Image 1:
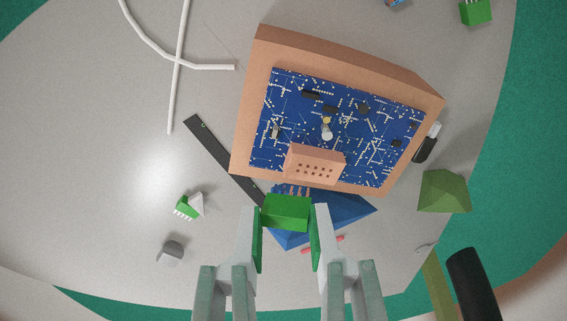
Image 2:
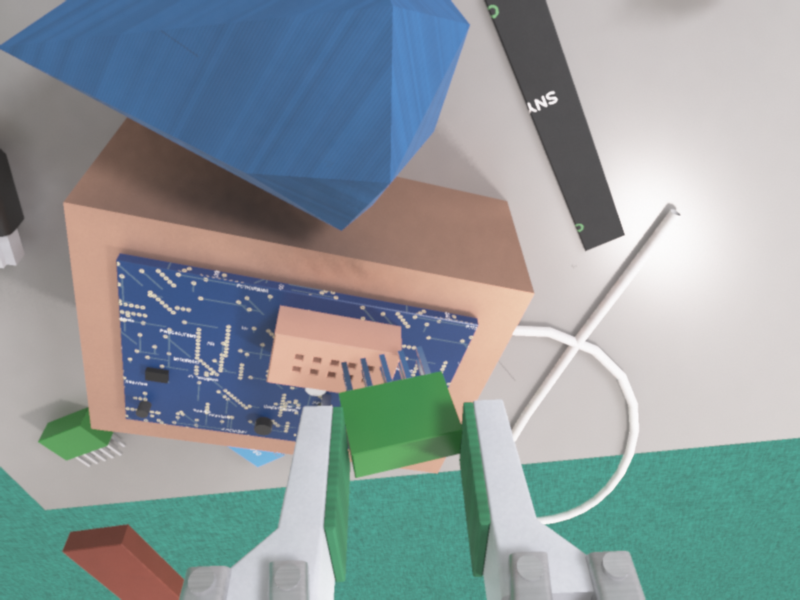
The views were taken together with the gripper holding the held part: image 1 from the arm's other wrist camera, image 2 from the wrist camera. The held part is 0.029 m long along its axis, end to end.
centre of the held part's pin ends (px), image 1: [292, 189]
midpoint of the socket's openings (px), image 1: [314, 171]
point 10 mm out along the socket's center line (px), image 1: [316, 182]
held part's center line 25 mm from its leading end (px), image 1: [284, 218]
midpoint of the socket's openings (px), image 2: [332, 369]
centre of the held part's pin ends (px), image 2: [382, 361]
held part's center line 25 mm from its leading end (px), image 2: [404, 441]
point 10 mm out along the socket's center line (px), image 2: [330, 396]
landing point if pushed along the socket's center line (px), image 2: [382, 344]
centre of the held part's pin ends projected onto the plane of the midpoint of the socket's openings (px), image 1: [291, 182]
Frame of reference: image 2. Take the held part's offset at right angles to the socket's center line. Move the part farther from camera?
Yes
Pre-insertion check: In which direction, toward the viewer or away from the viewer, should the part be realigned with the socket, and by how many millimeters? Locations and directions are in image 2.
Away from the viewer, 11 mm
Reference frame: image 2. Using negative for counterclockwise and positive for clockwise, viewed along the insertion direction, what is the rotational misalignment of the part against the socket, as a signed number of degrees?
-16.2°
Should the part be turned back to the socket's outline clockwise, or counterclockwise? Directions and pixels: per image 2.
clockwise
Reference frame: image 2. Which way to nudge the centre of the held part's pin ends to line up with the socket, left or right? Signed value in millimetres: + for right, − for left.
-14
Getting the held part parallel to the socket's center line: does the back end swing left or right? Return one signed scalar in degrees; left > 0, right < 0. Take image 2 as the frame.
12.9
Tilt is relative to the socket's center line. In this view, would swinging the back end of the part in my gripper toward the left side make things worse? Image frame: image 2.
No
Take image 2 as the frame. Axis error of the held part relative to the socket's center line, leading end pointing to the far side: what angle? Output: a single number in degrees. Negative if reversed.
-3.7
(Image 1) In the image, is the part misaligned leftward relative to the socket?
Yes
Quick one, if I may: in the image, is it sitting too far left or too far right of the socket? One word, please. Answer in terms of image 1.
left
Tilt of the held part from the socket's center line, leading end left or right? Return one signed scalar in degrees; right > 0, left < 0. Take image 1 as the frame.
11.8
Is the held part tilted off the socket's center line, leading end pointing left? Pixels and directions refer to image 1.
no
